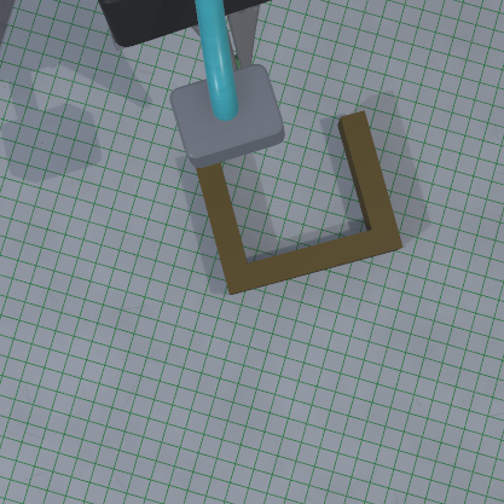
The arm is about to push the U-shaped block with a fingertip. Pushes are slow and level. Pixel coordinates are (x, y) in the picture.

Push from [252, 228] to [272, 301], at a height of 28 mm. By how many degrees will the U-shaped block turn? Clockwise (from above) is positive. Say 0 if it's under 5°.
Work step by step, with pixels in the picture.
In the picture, it goes mostly down.
The center of mass is at [301, 221].
The push's line passes left of the center of mass.
Pushing down, left of the center of mass, turns it counterclockwise.
Answer: -18
